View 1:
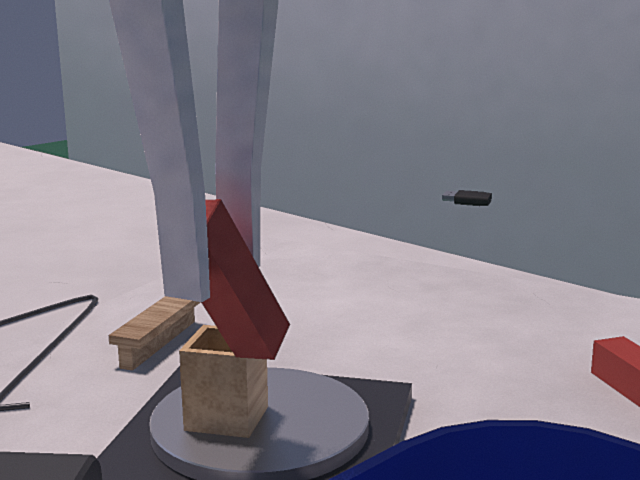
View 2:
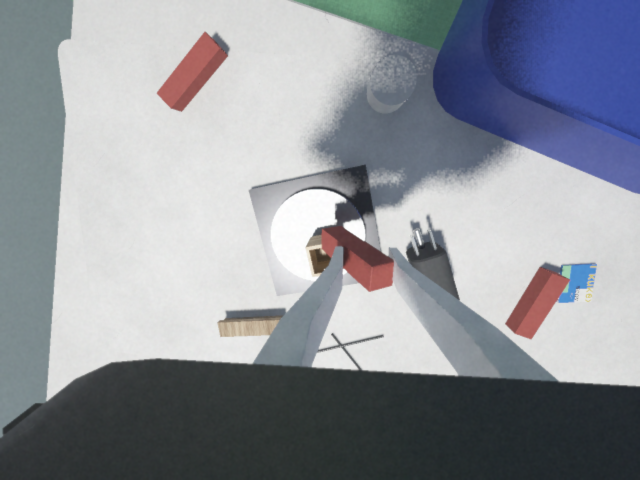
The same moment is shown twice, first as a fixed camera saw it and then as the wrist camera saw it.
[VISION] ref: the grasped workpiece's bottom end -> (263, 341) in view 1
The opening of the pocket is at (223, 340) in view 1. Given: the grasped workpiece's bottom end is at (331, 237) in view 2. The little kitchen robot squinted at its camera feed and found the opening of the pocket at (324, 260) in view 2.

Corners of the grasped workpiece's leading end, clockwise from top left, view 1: (252, 323), (290, 325), (275, 360), (236, 358)
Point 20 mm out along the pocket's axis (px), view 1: (221, 282)
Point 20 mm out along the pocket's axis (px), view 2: (321, 271)
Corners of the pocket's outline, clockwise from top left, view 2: (308, 250), (334, 245), (339, 270), (314, 274)
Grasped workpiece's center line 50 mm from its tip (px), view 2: (376, 272)
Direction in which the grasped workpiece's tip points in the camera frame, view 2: [-0.42, -0.35, 0.84]
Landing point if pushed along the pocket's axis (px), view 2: (331, 235)
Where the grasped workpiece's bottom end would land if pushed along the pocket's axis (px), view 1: (264, 354)
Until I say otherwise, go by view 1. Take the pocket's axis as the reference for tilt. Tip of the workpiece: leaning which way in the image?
Right
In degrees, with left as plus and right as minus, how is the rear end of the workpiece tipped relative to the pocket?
+21°
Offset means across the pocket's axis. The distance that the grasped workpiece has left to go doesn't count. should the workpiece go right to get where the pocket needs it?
no
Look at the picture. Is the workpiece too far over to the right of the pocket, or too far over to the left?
right
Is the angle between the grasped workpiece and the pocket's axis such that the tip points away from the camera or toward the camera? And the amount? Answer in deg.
Away, 23°
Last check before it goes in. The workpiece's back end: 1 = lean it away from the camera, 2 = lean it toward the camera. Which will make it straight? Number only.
1
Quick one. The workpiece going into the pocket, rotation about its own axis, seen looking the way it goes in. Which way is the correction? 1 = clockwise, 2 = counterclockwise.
2
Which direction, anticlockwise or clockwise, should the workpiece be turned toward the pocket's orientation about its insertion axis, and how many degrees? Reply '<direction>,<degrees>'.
anticlockwise,12
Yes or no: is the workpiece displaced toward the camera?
Yes
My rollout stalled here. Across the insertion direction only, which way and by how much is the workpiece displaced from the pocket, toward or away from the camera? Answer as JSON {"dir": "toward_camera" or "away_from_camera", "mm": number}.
{"dir": "toward_camera", "mm": 13.1}
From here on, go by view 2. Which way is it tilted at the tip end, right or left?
left
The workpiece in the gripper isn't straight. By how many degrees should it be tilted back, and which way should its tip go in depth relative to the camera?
2°, tip away from the camera
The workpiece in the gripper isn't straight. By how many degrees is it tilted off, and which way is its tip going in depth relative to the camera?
2°, tip toward the camera
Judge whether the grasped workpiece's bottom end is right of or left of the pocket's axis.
Right
